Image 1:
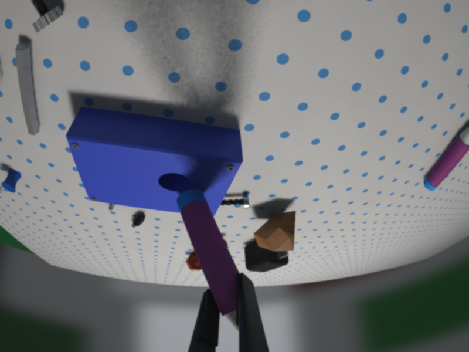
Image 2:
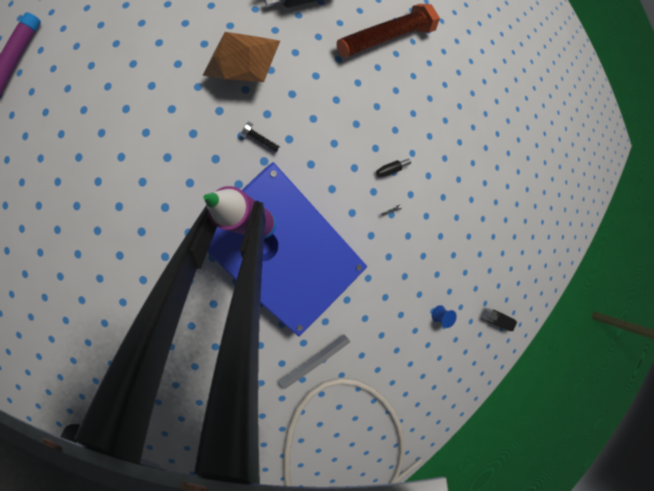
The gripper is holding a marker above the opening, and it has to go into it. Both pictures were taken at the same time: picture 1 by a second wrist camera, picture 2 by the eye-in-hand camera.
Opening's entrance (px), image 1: (174, 182)
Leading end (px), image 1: (189, 196)
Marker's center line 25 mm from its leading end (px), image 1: (203, 230)
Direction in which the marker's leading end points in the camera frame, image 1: [-0.41, -0.72, 0.56]
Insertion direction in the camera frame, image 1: [-0.06, -0.79, 0.61]
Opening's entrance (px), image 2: (263, 246)
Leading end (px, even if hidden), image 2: (262, 224)
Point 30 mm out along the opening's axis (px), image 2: (270, 254)
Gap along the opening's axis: 3 mm
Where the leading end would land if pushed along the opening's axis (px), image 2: (262, 223)
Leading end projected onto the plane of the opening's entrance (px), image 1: (189, 192)

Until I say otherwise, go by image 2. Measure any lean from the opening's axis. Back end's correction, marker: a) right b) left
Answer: a

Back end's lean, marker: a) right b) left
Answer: b

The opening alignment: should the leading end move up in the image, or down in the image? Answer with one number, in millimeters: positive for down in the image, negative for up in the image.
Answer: 14

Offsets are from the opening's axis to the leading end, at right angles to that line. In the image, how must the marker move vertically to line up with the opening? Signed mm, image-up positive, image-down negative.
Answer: -14 mm

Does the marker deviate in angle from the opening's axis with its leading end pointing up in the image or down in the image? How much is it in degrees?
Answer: 10° down

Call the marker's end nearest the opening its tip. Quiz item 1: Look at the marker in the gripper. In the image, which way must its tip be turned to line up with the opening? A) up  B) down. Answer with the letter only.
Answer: A

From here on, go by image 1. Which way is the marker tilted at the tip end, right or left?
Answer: Left

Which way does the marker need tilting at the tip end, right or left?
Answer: Right
